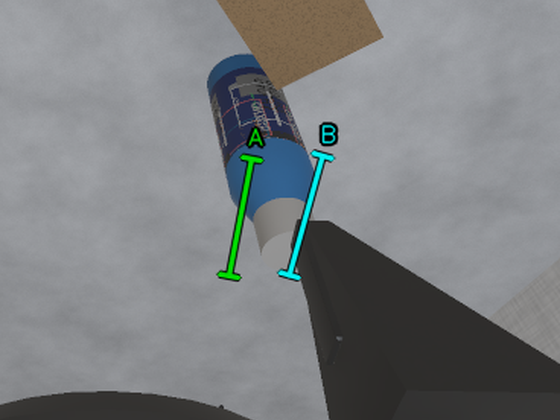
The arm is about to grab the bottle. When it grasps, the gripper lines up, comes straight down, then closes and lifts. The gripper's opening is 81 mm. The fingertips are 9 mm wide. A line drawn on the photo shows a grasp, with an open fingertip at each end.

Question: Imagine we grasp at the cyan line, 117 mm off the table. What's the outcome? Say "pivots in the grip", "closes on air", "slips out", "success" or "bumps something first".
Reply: success
